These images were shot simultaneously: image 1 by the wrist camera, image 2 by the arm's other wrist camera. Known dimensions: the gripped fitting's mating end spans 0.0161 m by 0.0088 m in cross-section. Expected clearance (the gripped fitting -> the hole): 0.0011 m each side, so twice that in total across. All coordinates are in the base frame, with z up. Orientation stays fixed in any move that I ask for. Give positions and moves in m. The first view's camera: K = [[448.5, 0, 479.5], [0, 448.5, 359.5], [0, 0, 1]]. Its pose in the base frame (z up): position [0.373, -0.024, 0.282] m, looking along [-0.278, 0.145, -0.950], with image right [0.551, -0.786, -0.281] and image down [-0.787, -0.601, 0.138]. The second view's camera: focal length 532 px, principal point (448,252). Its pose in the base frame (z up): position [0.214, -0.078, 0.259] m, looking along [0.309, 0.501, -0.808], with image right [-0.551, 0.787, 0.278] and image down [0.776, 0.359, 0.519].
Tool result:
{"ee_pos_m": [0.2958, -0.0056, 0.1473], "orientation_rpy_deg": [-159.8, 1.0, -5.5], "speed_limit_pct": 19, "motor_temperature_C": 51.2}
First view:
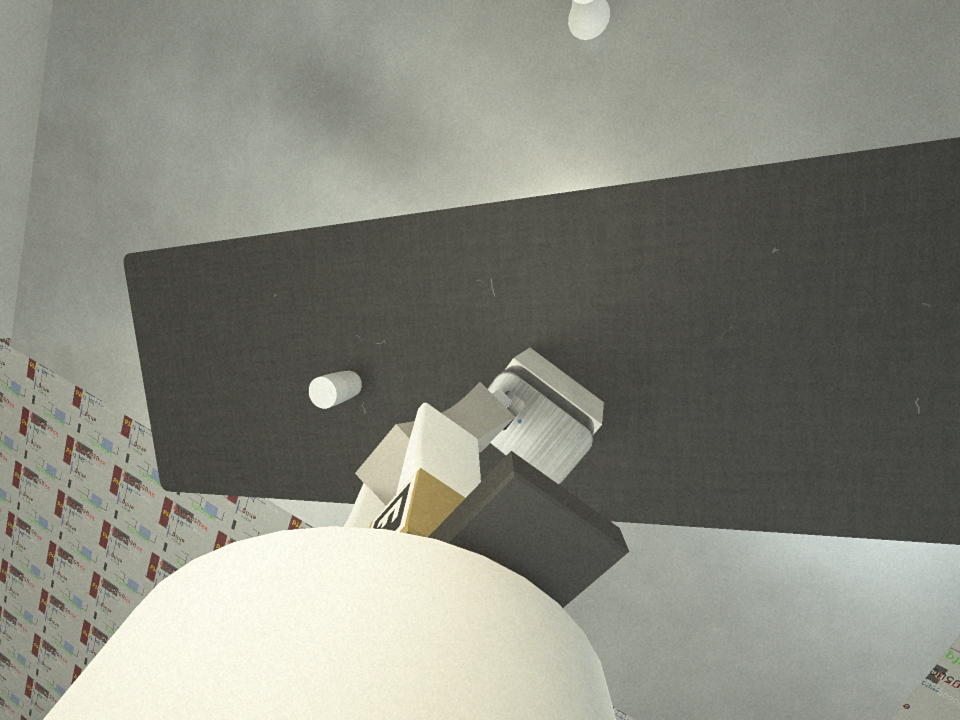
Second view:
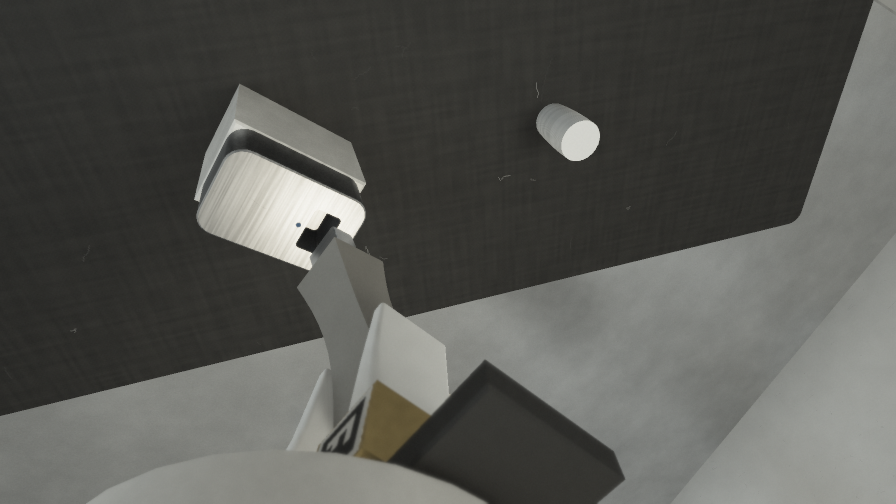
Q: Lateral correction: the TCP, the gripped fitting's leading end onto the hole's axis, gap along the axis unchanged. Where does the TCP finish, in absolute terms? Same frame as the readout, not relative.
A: [0.2951, -0.0105, 0.1473]
